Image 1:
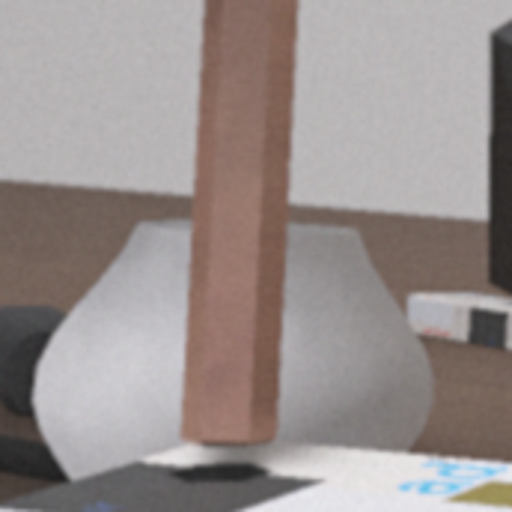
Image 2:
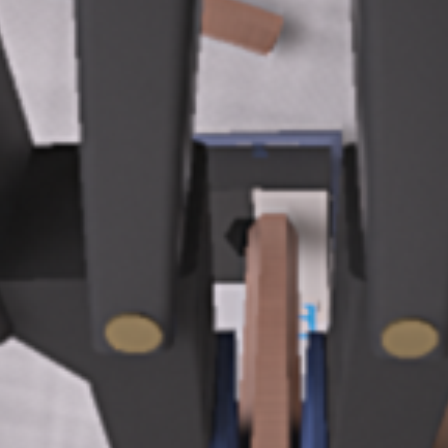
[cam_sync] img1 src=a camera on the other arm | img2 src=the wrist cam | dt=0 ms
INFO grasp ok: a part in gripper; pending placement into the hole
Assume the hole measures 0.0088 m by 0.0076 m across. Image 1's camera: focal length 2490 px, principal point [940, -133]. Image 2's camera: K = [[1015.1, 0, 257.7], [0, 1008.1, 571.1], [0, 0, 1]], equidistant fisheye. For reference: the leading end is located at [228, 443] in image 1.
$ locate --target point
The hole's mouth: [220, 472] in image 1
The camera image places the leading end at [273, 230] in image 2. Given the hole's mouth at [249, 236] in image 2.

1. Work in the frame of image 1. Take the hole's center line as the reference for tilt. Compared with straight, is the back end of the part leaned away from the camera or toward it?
Away from the camera
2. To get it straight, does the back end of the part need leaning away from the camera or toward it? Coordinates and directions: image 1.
Toward the camera
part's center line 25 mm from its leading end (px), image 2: [272, 309]
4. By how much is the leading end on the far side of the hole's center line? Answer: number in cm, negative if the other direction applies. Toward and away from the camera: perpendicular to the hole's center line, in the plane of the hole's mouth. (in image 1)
0.46
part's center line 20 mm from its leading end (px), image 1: [240, 205]
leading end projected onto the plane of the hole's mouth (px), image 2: [274, 226]
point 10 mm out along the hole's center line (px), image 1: [224, 351]
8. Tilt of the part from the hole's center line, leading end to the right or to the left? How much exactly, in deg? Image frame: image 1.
1.1° left
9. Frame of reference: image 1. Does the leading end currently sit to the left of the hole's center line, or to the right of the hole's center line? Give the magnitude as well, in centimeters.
0.06 cm right
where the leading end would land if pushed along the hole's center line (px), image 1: [227, 461]
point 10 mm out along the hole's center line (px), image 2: [242, 267]
